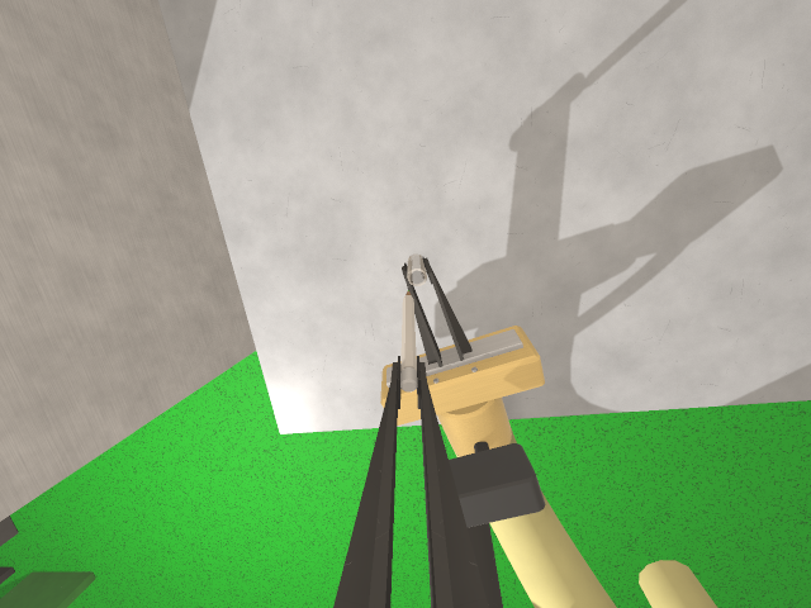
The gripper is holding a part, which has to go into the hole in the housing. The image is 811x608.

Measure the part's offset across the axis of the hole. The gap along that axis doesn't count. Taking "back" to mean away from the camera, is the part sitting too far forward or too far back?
too far back

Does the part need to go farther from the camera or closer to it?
Closer to the camera, by 10 mm.

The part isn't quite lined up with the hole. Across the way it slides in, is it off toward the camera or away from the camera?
away

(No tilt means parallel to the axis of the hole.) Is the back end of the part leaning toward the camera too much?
No

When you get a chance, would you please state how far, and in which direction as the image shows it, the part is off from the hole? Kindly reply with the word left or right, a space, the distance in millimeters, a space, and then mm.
left 7 mm

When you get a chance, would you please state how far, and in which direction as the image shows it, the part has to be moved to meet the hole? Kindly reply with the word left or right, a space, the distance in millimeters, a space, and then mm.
right 7 mm
